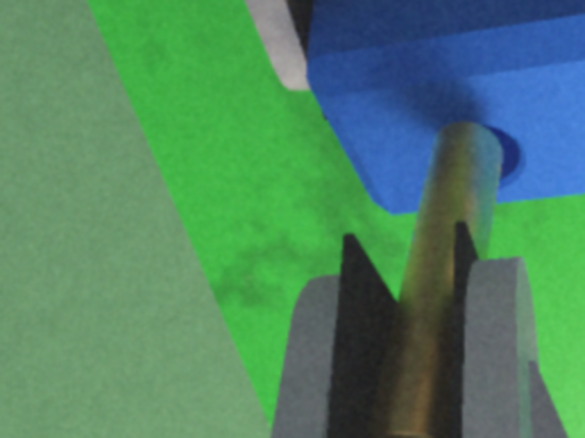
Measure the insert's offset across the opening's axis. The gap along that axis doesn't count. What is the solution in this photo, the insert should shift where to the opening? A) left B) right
B
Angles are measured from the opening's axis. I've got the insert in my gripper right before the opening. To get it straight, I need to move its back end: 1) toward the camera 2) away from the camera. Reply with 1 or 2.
2
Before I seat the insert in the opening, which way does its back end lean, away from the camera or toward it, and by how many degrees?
Toward the camera, by 9 degrees.
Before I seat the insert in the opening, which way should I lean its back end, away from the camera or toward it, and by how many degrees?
Away from the camera, by 9 degrees.
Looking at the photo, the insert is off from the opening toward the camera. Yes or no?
Yes
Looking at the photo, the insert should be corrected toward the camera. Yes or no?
No
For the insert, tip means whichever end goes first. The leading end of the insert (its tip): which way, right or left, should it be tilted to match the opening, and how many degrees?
Left, 7°
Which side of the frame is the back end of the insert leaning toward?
Left
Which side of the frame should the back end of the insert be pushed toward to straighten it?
Right
